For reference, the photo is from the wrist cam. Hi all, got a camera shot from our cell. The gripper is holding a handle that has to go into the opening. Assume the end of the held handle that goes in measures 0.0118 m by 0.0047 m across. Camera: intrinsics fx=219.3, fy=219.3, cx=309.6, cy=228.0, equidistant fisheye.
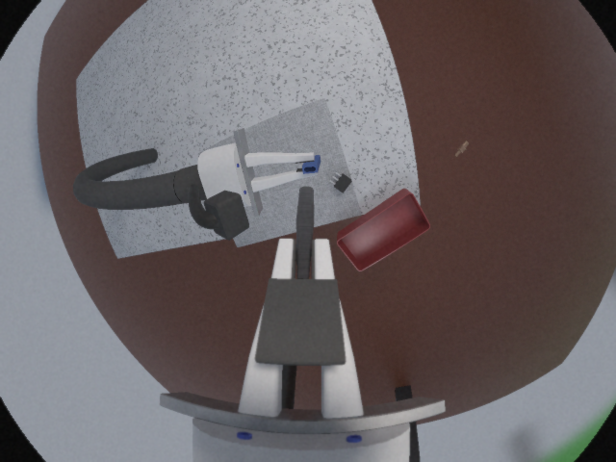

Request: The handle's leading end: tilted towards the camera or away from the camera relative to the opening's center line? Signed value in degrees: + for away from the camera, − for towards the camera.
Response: 2
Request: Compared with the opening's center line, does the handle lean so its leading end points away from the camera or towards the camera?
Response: Away
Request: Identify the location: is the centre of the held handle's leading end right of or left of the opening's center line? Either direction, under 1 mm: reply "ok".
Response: Right
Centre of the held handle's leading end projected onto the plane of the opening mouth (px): (313, 169)
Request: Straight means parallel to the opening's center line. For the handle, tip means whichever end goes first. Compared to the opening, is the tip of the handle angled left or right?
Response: Left.
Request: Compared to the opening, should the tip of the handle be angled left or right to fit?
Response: Right.
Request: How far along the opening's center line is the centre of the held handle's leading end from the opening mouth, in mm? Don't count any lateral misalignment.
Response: Unclear from this far: roughly 48 to 73 mm. A closer look would help.
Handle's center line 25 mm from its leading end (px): (306, 200)
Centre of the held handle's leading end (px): (306, 187)
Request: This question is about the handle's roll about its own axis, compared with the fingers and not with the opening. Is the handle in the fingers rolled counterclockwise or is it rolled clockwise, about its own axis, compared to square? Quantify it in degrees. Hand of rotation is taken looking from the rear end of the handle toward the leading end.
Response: 0 degrees
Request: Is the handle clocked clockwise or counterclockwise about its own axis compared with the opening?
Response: Clockwise
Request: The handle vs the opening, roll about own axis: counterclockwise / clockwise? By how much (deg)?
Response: 9 degrees clockwise
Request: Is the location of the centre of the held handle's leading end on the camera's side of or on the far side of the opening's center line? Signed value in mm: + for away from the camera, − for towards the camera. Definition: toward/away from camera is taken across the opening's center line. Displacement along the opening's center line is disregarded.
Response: -1.7
